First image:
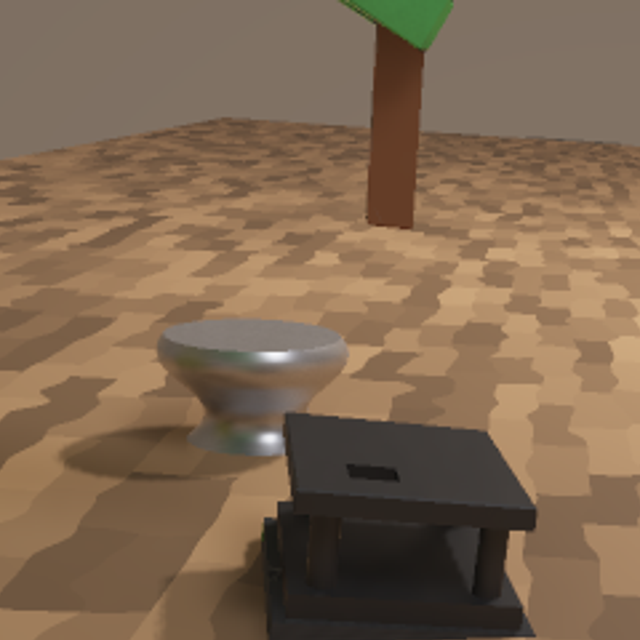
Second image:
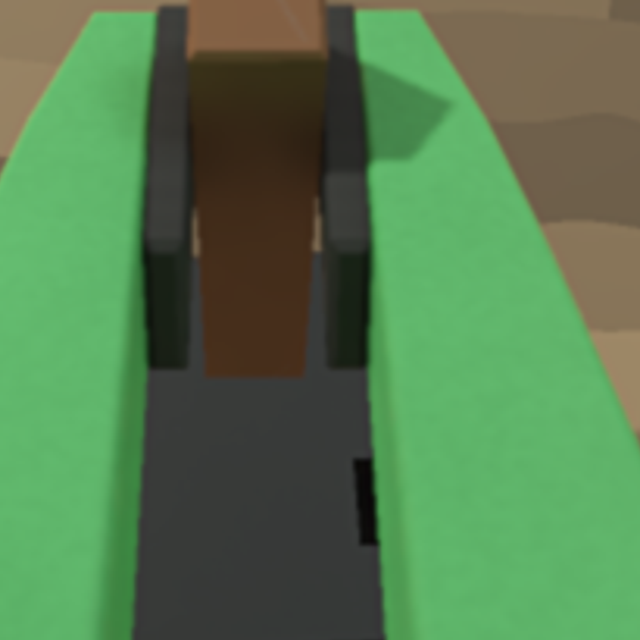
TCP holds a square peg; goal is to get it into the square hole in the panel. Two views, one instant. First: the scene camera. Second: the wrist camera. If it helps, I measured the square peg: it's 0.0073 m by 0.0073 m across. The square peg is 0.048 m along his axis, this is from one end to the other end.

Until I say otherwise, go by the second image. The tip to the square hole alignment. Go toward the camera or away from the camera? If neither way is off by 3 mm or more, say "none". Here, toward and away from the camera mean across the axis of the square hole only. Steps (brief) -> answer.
The second image: tip at [254, 332], square hole at [401, 499]
The first image: tip at [388, 225], square hole at [372, 472]
Let g be the gap along the axis, d the offset away from the second image's camera, and s the offset to the right in the second image
s ≈ -13.1 mm
In the second image it looks 9.6 mm out along the axis: 0.33 g + 0.94 d + 0.1 s = 9.6
In the first image it looks 40.6 mm out along the axis: 0.96 g - 0.01 d - 0.27 s = 40.6
Solving: g = 38.6 mm, d = -1.9 mm
Answer: none
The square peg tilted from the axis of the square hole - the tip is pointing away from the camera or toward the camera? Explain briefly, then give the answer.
If it were straight, the square peg would be seen about 24° from end-on
It's seen about 22° from end-on
Its rear end leans 24 - 22 = 2° toward the camera, so its tip points away from the camera
Answer: away
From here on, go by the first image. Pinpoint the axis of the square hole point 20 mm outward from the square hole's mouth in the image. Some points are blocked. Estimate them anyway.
[384, 352]
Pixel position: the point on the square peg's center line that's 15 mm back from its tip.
[394, 128]
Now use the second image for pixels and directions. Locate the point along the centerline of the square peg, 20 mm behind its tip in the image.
[255, 218]
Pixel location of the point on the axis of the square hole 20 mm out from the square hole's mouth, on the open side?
[416, 418]
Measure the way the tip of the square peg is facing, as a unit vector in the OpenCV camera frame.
[0.01, 0.47, 0.88]
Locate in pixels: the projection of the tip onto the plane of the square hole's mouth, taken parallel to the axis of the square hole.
[255, 503]
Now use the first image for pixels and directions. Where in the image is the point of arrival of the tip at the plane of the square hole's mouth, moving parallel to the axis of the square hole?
[367, 451]
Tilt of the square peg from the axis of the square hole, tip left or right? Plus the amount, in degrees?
2° right
